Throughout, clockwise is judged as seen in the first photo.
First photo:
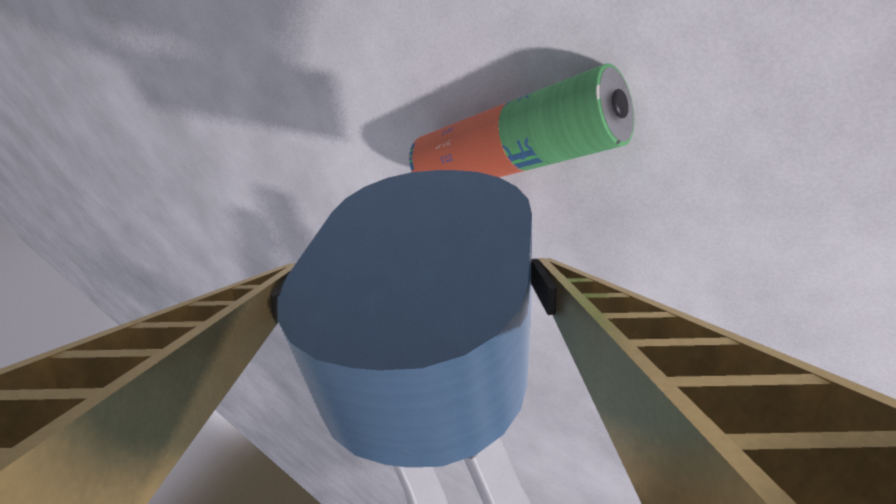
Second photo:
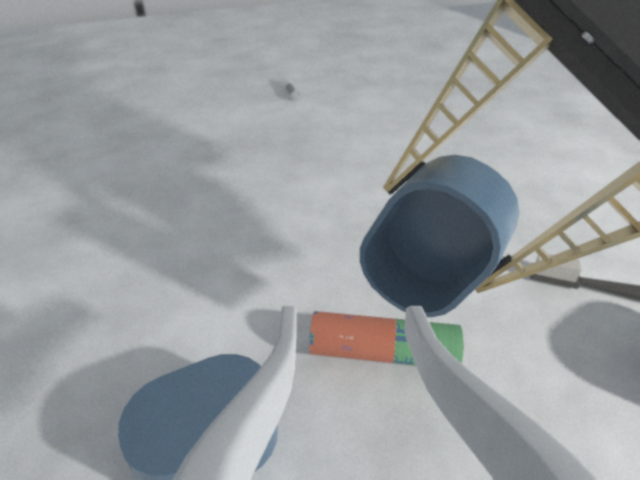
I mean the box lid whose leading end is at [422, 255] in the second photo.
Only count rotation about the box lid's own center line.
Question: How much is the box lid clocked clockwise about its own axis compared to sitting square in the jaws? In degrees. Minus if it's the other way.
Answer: +11
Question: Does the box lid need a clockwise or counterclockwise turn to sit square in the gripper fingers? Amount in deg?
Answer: counterclockwise, 11°
